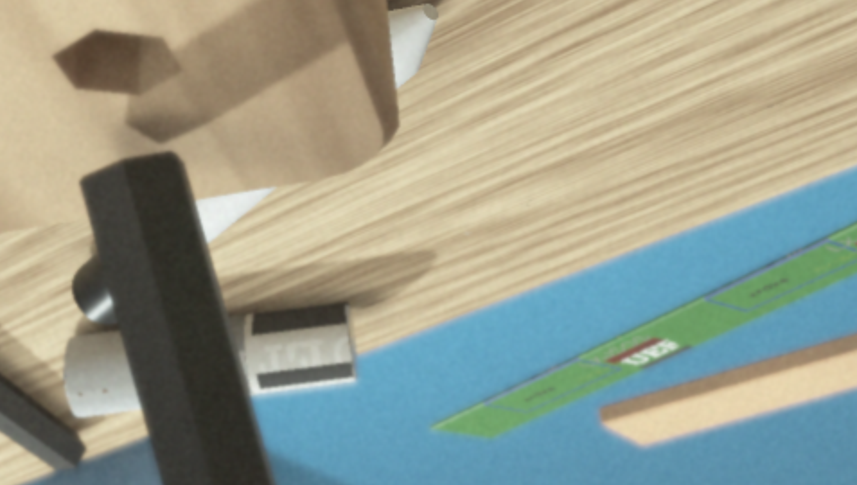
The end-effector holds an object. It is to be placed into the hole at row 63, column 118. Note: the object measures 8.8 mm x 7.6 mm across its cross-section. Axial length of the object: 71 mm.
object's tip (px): (131, 167)
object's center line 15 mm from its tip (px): (183, 352)
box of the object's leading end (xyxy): [84, 151, 176, 182]
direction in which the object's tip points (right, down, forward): [-0.30, -0.94, 0.15]
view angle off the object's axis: 78.2 degrees
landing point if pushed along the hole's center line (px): (131, 136)
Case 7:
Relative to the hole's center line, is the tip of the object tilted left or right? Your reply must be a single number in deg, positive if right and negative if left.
-14.4
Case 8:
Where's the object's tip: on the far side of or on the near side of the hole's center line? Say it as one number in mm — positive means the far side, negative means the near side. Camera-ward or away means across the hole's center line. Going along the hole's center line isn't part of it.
10.7
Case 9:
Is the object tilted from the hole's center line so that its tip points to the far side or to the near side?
near side
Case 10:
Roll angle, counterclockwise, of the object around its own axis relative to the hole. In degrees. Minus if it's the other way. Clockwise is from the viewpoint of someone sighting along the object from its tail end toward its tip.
-6.2
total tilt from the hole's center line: 21.6 degrees
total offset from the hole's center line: 10.7 mm
